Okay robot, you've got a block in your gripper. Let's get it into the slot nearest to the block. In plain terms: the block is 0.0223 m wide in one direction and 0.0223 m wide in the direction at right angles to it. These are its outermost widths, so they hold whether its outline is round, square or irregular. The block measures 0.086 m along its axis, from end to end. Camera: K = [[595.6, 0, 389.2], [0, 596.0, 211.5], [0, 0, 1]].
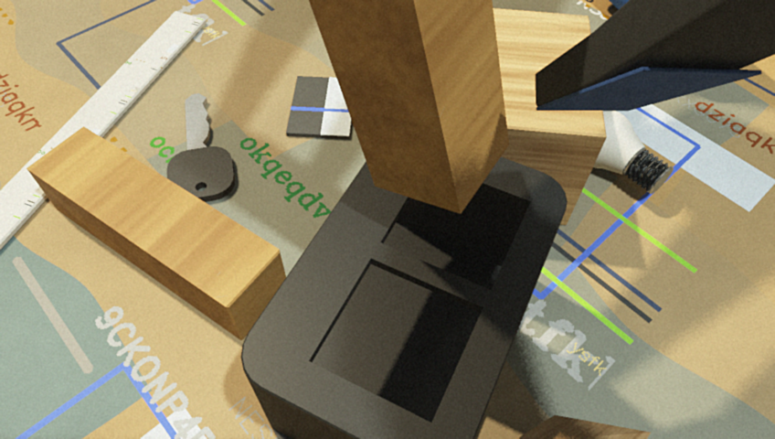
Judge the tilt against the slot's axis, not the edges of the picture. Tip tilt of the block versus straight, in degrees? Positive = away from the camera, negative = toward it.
-5°

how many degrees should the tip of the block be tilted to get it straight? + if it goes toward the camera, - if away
-5°

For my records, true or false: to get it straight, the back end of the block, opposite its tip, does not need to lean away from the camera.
True

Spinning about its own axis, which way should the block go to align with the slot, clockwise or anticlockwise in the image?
It should go anticlockwise.

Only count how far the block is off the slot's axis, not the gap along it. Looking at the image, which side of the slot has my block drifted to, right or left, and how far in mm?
Left, 5.7 mm

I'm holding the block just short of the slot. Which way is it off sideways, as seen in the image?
Left.

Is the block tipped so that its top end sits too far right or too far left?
left

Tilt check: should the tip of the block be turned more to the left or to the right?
left

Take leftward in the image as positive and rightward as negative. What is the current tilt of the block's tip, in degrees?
-16°
